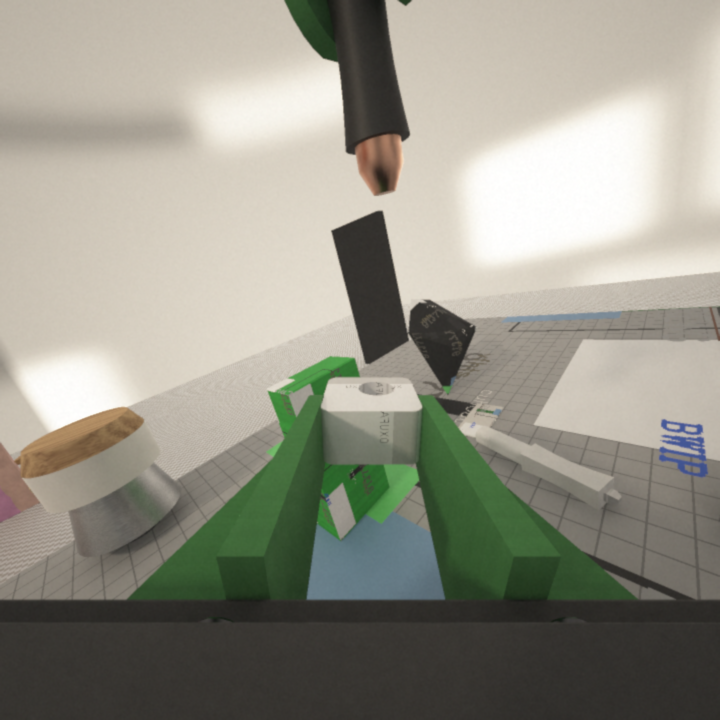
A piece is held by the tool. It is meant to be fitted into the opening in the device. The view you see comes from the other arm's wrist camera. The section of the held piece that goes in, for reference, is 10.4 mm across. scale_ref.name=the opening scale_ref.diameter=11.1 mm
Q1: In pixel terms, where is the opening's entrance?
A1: (376,388)
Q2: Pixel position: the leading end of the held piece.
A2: (384,193)
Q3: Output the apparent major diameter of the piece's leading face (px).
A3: 23 px
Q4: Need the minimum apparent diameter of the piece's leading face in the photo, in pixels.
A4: 2 px
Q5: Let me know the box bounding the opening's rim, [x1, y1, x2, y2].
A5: [358, 381, 394, 395]
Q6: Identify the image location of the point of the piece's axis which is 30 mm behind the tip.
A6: (359,22)
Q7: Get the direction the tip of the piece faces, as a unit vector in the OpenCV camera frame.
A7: [0.20, 0.90, 0.39]
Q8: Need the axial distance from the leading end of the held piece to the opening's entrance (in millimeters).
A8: 52.1 mm
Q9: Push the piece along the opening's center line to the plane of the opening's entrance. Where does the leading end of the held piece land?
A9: (380,396)
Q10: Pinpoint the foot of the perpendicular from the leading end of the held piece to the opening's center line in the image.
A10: (379,199)
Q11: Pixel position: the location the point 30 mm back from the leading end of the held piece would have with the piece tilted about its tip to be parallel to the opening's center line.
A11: (388,31)
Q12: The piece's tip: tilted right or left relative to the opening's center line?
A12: Right
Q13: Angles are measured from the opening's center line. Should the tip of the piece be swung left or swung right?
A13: It should be swung left.
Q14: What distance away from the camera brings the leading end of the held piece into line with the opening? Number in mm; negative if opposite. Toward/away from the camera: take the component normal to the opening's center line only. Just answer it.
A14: 5.9
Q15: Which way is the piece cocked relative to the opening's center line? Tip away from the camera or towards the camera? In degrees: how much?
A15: Away, 8 deg
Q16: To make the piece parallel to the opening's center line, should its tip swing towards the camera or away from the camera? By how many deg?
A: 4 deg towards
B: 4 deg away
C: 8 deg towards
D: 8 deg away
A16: C
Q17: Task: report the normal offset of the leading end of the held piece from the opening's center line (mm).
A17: 6.1 mm
